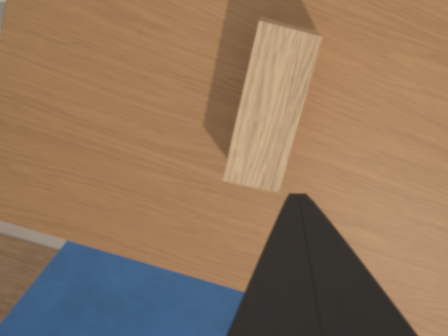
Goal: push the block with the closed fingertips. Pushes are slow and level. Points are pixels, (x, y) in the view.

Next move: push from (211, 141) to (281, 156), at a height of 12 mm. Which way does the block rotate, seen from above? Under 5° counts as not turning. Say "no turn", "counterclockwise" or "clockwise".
counterclockwise
